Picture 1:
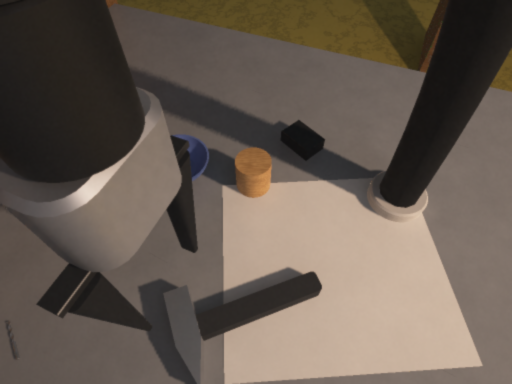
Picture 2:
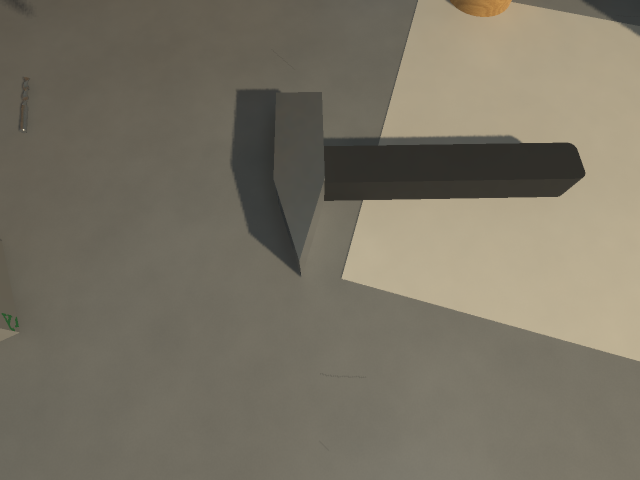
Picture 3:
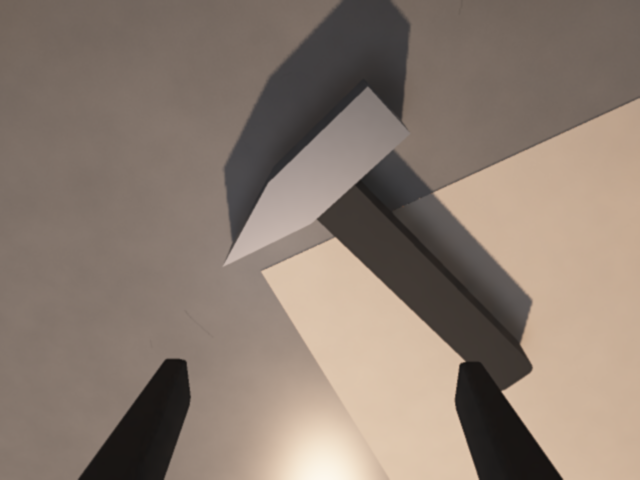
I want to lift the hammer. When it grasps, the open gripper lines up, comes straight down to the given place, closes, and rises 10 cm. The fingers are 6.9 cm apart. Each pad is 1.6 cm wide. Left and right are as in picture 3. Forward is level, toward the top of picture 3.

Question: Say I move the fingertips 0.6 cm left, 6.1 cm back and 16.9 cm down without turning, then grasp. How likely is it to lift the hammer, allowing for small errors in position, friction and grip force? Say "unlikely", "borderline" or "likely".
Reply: unlikely
